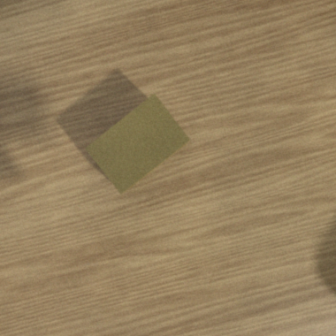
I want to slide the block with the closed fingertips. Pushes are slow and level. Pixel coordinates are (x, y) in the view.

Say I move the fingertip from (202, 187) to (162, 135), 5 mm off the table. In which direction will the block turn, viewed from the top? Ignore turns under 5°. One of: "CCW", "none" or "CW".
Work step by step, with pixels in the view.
In the view, it goes mostly up.
The center of mass is at (137, 146).
The push's line passes right of the center of mass.
Pushing up, right of the center of mass, turns it counterclockwise.
Answer: CCW
